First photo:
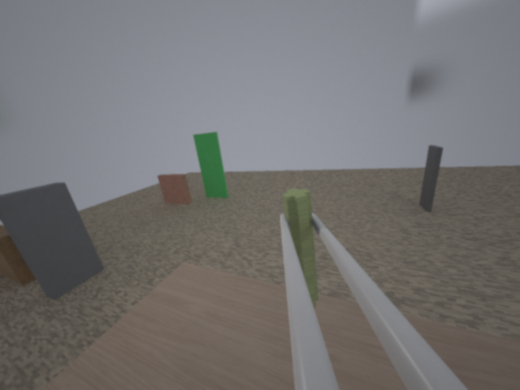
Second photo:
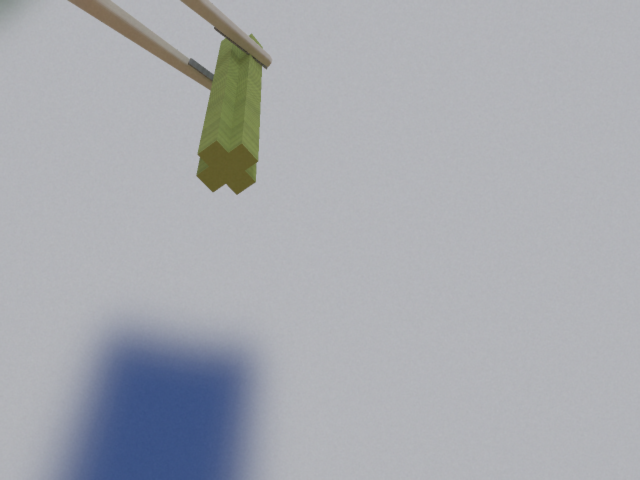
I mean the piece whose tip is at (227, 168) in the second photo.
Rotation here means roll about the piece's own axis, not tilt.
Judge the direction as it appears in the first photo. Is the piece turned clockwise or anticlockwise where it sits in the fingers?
anticlockwise
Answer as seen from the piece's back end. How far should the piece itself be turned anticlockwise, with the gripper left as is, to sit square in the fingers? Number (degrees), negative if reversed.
-15
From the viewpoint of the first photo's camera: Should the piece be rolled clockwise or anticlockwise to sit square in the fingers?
clockwise
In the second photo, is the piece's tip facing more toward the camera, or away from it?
toward
